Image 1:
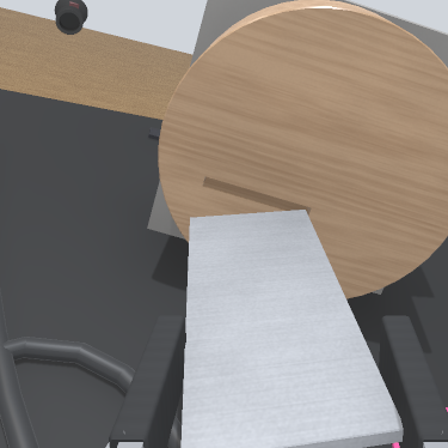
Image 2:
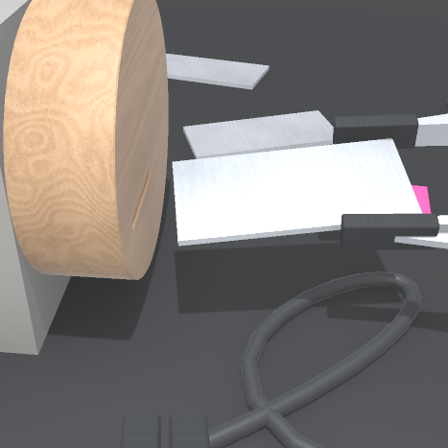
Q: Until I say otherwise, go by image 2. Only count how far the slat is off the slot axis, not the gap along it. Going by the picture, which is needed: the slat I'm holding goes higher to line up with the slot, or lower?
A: higher
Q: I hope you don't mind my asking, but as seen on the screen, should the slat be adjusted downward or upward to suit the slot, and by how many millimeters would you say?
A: Upward, 2 mm
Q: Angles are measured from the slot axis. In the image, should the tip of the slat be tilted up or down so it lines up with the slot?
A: up
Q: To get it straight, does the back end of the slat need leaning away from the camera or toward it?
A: Toward the camera
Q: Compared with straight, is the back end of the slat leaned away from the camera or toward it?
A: Away from the camera
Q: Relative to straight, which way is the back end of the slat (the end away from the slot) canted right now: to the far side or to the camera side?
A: Far side
